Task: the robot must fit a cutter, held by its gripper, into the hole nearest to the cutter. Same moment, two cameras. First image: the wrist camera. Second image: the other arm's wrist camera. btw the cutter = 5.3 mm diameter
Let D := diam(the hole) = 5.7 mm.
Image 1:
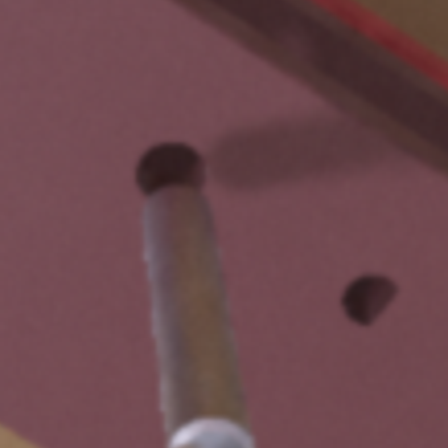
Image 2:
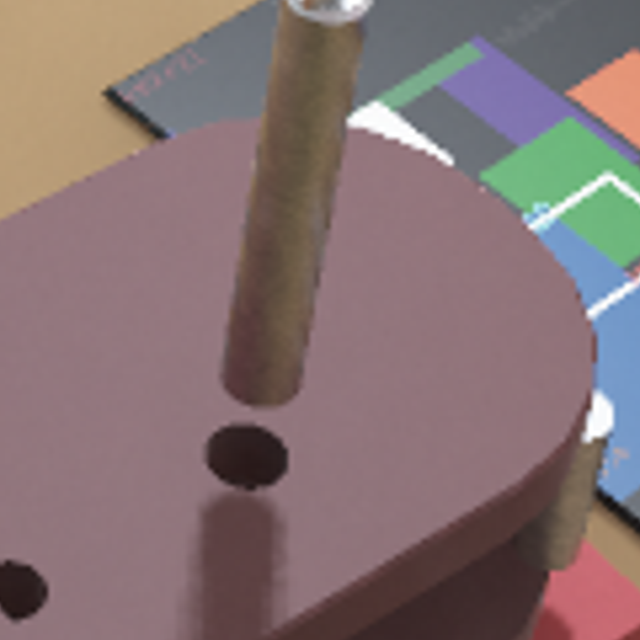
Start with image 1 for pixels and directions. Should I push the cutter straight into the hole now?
Yes. It's lined up and straight, so slide it straight in.
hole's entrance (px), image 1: (171, 174)
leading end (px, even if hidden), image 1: (177, 213)
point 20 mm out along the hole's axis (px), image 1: (188, 293)
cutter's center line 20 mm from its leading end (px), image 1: (195, 343)
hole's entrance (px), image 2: (246, 456)
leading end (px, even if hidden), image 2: (259, 383)
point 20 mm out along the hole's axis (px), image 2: (283, 243)
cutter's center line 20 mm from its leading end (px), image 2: (297, 163)
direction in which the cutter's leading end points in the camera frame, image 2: [-0.11, 0.80, 0.59]
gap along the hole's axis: 7 mm
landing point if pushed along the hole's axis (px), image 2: (246, 456)
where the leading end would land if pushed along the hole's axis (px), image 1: (171, 174)
